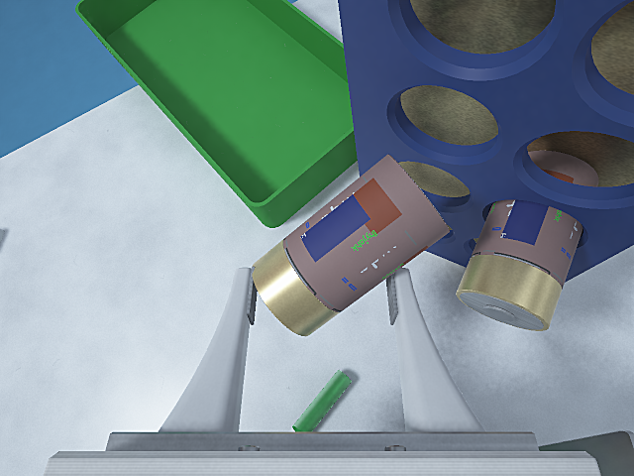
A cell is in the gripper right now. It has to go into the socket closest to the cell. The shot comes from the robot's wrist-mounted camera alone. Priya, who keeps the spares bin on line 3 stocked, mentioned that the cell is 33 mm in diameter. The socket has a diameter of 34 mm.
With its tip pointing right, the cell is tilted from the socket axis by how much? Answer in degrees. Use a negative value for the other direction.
+27.7

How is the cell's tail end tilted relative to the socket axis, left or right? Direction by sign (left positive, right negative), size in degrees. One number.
+27.7

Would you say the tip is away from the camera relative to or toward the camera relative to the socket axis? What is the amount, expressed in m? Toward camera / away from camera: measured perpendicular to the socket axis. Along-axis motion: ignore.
away, 0.0105 m

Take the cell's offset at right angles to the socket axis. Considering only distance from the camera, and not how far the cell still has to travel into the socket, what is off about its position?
It is too far from the camera

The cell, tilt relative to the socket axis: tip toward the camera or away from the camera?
toward

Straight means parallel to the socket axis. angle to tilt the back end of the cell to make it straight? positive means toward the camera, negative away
+21.7°
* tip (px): (419, 192)
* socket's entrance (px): (441, 129)
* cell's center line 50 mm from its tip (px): (305, 280)
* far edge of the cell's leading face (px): (422, 201)
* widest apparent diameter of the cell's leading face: 99 px
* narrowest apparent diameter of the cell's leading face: 6 px
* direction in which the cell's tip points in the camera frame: [0.77, -0.61, -0.20]
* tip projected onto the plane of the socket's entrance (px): (439, 148)
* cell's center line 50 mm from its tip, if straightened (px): (355, 329)
